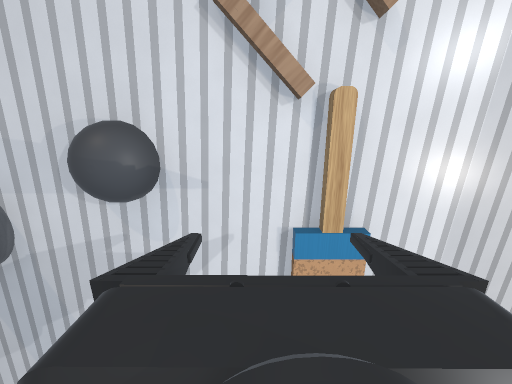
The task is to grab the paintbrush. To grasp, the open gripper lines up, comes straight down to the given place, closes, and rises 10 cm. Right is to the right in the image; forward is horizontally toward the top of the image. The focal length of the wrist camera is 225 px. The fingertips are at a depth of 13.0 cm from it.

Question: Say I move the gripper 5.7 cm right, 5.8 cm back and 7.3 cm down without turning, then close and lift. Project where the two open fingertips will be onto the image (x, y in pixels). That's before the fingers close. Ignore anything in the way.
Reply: (283, 257) and (372, 257)

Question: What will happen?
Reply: It's held firmly, and lifts cleanly.

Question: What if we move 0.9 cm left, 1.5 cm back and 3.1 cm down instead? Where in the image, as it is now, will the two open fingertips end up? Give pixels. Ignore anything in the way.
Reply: (201, 236) and (318, 236)

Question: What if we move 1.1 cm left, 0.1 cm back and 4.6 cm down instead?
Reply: (201, 210) and (311, 210)

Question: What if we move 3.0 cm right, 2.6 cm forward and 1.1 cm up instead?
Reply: (253, 199) and (425, 199)

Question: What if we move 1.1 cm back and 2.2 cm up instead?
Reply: (192, 278) and (364, 278)

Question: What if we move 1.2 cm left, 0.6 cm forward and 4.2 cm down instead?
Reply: (199, 204) and (312, 204)

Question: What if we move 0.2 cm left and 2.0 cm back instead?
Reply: (200, 267) and (342, 267)

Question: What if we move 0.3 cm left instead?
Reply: (196, 237) and (344, 237)

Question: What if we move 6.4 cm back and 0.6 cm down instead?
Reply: (210, 319) and (336, 320)
